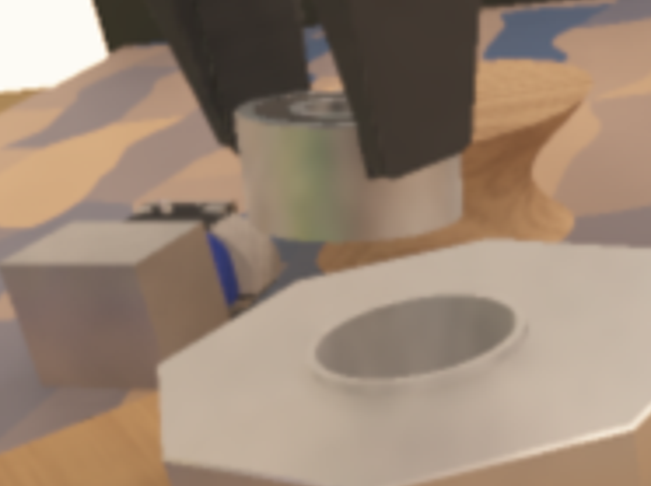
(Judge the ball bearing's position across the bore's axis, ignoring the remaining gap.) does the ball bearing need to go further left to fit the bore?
no
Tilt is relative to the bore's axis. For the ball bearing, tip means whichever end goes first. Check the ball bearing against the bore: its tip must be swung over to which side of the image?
Right
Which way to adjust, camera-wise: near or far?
Far.
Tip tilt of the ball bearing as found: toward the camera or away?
As found, the tip is tilted 3° toward the camera.
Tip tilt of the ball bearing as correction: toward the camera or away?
As correction, the tip should be tilted 3° away from the camera.
